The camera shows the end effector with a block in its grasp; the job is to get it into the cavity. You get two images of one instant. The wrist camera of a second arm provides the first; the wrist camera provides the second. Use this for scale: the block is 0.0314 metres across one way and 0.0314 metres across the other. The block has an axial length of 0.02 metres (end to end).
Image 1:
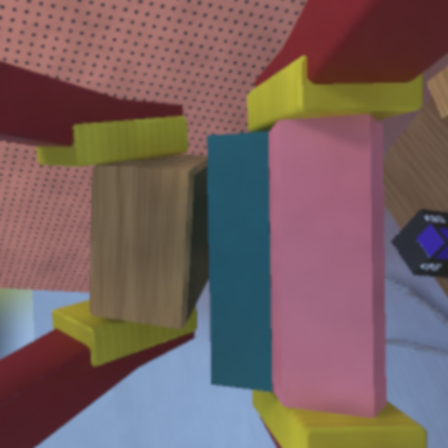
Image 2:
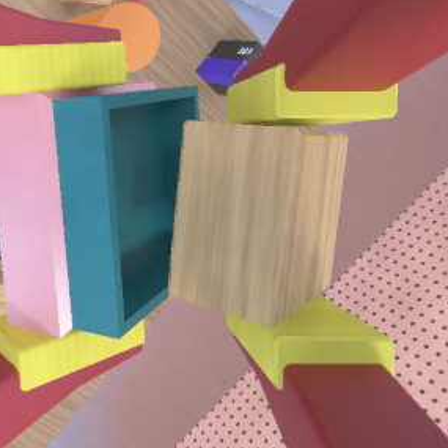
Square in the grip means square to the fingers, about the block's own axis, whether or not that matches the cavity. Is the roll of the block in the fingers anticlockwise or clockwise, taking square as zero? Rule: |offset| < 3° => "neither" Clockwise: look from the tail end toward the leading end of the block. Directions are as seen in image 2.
neither

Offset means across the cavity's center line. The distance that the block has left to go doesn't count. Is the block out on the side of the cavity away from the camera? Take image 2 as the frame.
Yes

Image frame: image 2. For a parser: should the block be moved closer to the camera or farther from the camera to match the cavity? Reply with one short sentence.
It should be moved closer to the camera.

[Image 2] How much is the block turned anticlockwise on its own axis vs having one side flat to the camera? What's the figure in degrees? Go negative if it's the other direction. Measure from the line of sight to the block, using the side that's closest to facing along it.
8.4

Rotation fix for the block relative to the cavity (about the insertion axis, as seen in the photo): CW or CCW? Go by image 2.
CCW

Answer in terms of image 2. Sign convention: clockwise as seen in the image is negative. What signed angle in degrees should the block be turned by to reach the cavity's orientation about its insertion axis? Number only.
8.0

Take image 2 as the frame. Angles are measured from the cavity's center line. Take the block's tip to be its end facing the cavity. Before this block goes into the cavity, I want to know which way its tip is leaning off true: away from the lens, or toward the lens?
Away from the lens

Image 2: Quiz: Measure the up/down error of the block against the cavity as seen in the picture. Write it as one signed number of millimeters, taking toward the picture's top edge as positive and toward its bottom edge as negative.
-0.7 mm

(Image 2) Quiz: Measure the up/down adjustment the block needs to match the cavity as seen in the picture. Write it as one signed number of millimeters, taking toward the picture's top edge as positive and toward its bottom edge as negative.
+0.7 mm
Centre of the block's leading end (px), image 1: [202, 234]
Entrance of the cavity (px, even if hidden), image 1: [232, 247]
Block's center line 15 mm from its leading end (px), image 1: [135, 227]
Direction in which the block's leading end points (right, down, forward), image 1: [0.94, 0.08, -0.32]
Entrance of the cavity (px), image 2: [163, 195]
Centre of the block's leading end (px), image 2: [210, 201]
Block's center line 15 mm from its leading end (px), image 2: [287, 214]
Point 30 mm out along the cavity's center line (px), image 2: [328, 203]
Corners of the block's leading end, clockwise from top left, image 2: [183, 125], [246, 130], [232, 261], [167, 288]
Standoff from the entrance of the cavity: 7.4 mm
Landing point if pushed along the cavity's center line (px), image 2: [176, 199]
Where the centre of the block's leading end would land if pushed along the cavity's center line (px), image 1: [237, 234]
